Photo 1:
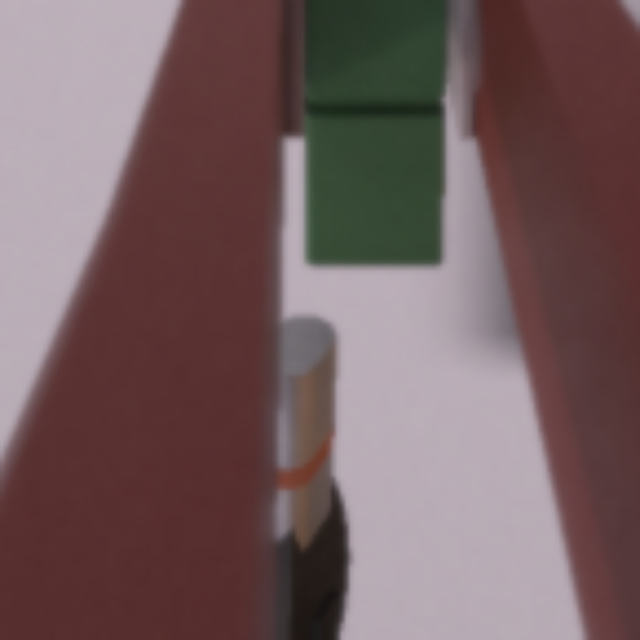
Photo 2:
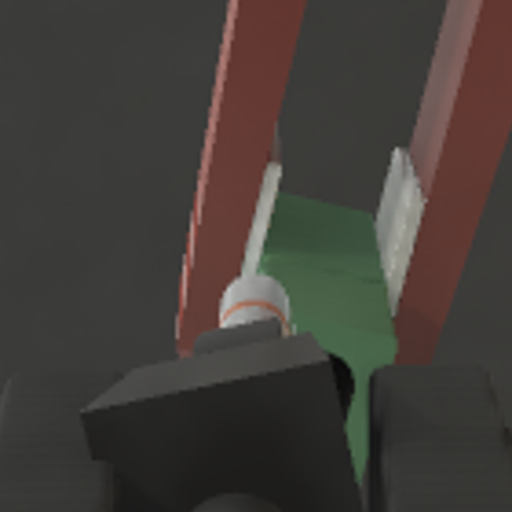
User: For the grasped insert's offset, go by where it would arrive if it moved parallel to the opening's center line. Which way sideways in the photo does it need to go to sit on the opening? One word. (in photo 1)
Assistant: right
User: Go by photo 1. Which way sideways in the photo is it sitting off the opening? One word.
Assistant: left
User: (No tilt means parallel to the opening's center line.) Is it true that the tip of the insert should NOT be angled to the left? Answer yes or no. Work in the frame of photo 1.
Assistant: no
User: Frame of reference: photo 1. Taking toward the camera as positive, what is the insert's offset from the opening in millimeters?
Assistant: 8 mm
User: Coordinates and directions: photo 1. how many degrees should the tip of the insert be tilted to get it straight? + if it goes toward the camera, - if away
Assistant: +3°
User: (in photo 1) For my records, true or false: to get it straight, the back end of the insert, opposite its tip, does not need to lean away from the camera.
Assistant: False
